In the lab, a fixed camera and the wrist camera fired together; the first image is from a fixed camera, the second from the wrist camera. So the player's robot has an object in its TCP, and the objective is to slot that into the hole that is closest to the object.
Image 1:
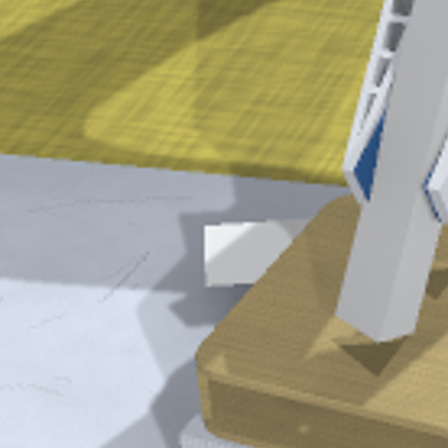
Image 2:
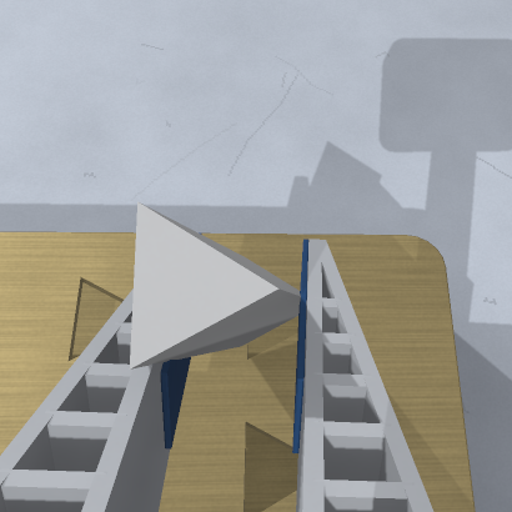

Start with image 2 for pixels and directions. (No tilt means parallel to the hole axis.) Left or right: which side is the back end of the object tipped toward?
Left
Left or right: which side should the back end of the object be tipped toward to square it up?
Right
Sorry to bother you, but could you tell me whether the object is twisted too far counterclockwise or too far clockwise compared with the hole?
Clockwise
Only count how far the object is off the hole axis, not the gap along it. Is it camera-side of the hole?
No.
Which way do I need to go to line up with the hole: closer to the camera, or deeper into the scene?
Closer to the camera.
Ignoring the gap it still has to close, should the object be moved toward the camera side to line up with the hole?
Yes
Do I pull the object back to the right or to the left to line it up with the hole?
right
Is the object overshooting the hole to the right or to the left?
left
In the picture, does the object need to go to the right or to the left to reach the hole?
It needs to go to the right.
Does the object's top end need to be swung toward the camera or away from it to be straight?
The top end needs to be swung away from the camera.
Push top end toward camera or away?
away
